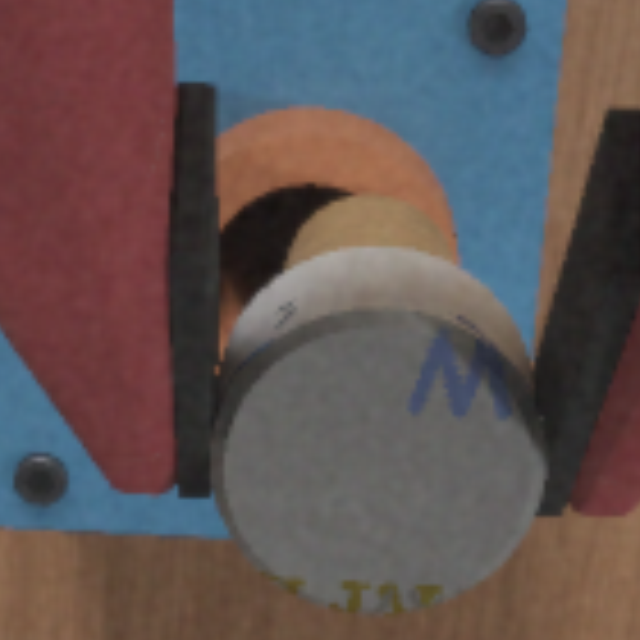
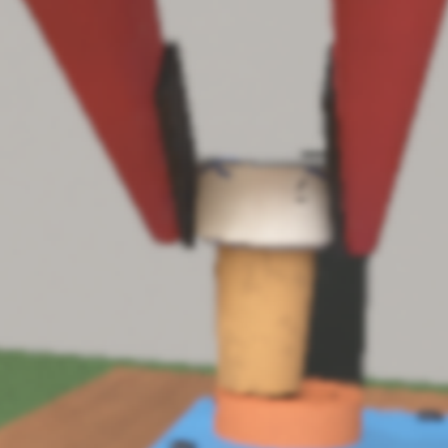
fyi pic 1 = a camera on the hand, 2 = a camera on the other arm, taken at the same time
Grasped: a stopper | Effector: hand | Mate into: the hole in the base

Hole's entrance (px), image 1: (308, 281)
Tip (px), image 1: (370, 275)
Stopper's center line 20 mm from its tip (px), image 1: (374, 369)
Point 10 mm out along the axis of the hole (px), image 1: (308, 326)
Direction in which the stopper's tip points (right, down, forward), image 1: [-0.02, -0.47, 0.88]
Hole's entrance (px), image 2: (288, 392)
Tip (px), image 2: (259, 385)
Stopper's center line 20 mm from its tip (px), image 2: (263, 267)
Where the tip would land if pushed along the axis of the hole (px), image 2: (258, 391)
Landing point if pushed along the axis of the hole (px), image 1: (370, 271)
